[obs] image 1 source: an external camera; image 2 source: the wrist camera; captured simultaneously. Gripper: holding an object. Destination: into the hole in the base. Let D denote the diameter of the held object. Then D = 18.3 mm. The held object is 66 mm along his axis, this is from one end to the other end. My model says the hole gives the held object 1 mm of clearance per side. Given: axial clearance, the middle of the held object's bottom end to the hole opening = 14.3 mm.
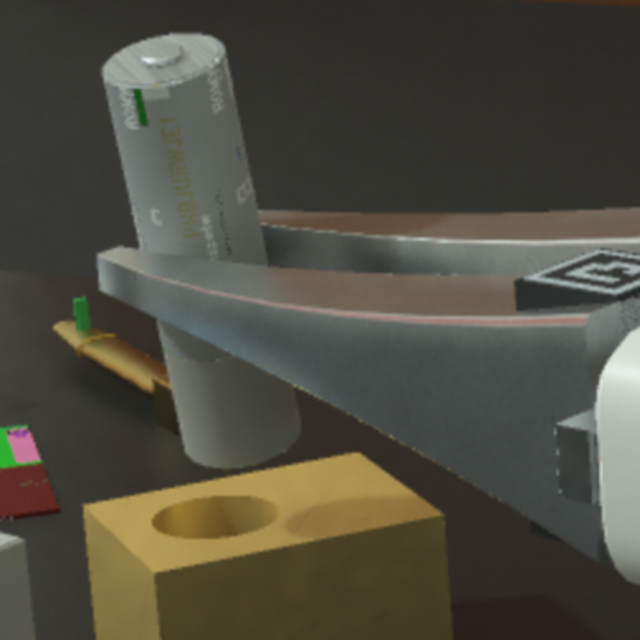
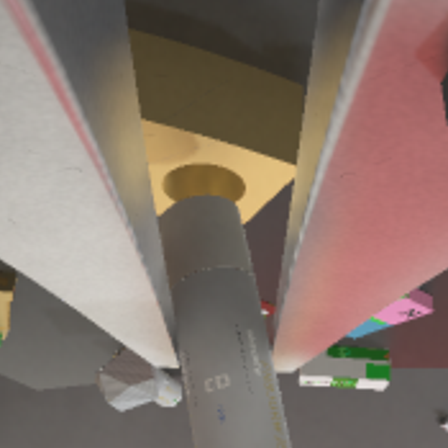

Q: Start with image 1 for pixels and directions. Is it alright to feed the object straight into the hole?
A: No. Tilt the object's rear end 6.1 degrees to the right and 11.9 degrees away from the viewer, pivoting on its leading end. Shift the object 0.0053 m to the left and 0.0058 m away from the viewer. Then guide it straight in.
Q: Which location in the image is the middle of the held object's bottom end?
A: (243, 438)
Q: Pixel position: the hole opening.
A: (215, 516)
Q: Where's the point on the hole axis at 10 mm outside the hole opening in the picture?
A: (210, 456)
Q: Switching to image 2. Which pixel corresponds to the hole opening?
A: (203, 187)
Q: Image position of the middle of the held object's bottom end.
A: (198, 218)
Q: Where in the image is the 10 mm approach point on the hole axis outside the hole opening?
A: (200, 221)
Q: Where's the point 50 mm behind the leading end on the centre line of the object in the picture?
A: (238, 426)
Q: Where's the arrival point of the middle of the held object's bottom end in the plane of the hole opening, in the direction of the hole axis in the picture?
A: (203, 169)
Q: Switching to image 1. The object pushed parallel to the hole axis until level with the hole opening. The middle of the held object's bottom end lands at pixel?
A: (250, 526)
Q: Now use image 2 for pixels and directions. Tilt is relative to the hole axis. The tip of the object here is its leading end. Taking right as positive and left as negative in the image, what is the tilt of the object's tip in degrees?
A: -12.2°
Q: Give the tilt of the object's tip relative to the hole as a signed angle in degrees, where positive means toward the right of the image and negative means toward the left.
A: -12.2°
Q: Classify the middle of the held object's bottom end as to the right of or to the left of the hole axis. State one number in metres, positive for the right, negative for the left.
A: -0.0005
